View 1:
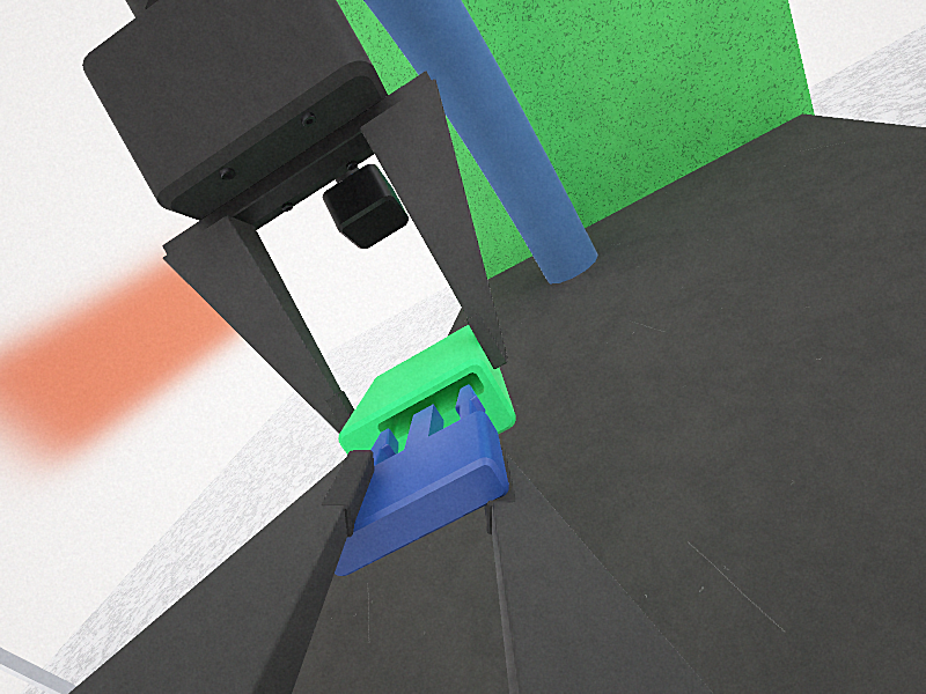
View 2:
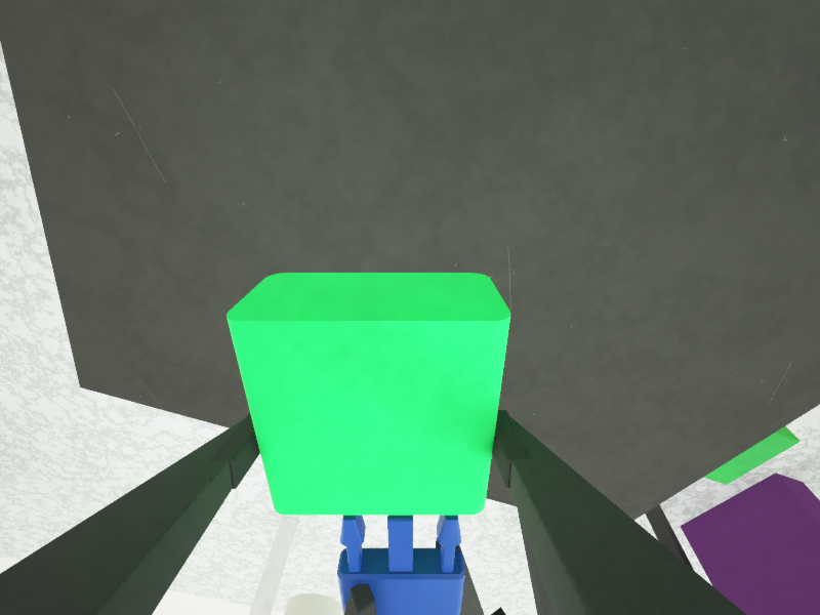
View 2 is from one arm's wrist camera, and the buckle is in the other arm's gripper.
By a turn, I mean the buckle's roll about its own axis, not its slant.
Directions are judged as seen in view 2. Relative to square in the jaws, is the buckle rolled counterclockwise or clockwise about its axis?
clockwise

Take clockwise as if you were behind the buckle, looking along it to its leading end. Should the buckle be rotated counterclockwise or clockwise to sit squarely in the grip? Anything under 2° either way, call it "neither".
clockwise

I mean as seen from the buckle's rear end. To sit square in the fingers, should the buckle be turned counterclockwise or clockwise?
clockwise

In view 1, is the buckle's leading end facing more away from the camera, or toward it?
away
